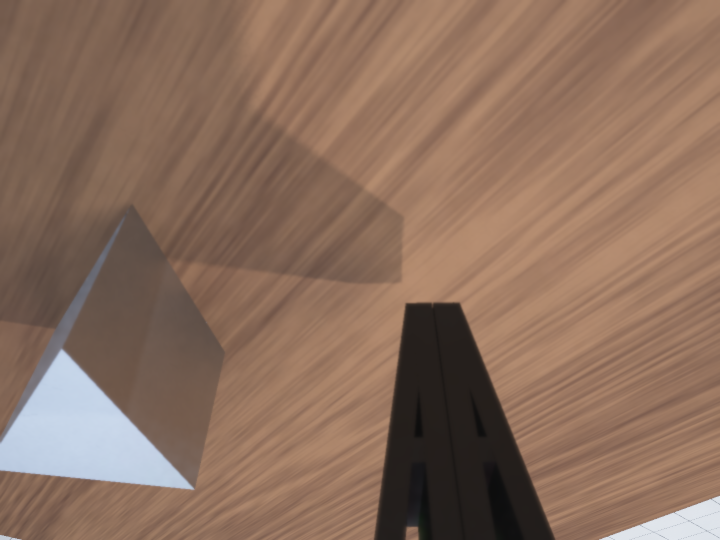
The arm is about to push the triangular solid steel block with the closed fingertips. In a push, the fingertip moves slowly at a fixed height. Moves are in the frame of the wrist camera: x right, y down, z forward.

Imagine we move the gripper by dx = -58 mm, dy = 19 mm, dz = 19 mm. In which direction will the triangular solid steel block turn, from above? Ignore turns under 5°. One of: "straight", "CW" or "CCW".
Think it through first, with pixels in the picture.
The push goes from (429, 334) to (141, 415).
In the picture, it goes mostly left.
The center of mass is at (114, 365). Projected to the push's height, it's at (112, 370).
The push's line passes below the center of mass.
Pushing left, below the center of mass, turns it clockwise.
Answer: CW

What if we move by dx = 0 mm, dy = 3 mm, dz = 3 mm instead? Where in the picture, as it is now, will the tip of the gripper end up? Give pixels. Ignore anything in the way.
(427, 346)
